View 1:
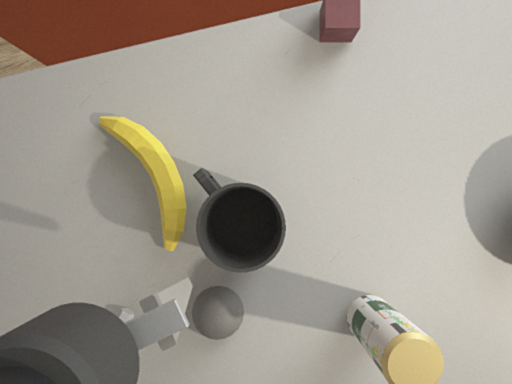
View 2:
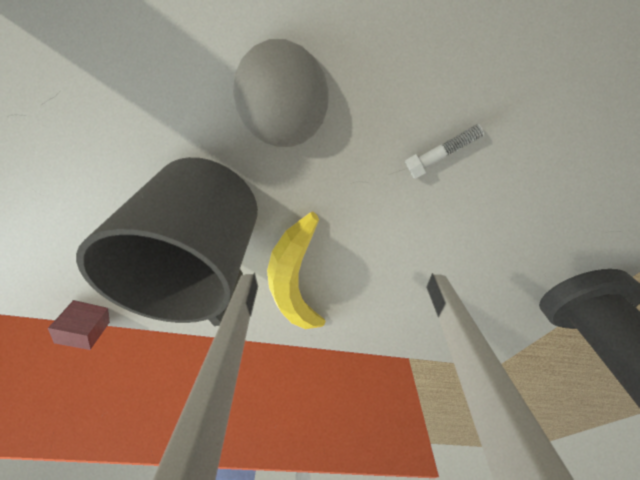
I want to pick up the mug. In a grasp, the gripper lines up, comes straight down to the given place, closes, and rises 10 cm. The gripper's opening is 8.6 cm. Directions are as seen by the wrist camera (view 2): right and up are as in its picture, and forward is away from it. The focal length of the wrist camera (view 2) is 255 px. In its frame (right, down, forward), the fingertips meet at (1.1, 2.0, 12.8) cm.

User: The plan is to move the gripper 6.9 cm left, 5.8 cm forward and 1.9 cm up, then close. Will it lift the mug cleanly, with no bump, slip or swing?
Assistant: Yes

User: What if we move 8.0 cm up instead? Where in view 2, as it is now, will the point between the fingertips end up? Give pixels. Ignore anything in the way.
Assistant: (342, 120)

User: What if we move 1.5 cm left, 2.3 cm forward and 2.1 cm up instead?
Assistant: (313, 239)
